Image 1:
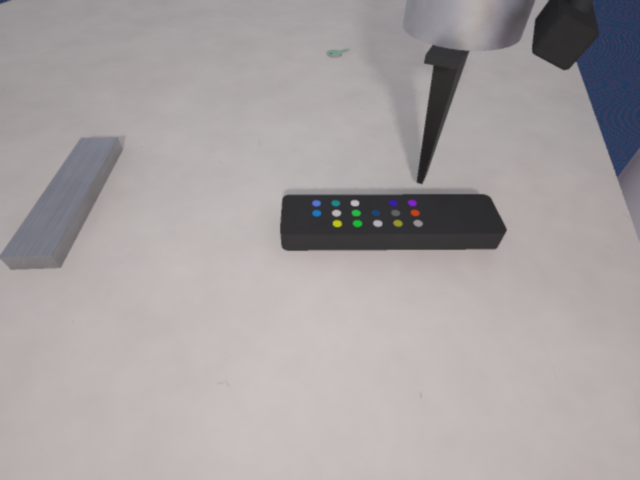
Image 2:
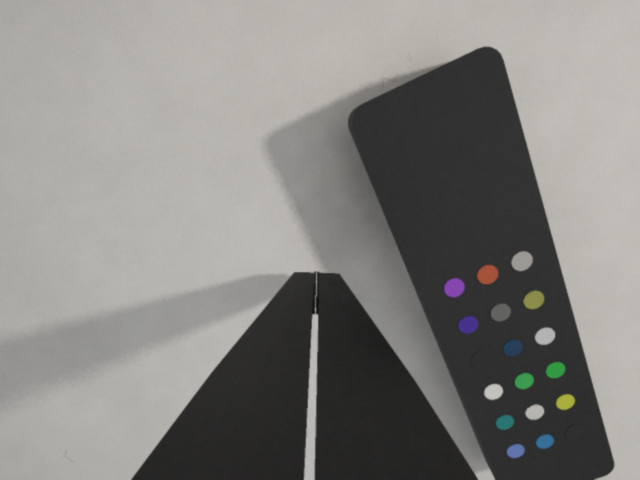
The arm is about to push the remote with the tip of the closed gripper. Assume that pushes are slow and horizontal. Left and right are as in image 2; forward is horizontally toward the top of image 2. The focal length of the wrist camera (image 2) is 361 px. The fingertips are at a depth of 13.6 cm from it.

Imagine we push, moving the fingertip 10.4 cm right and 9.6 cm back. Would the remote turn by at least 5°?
Yes
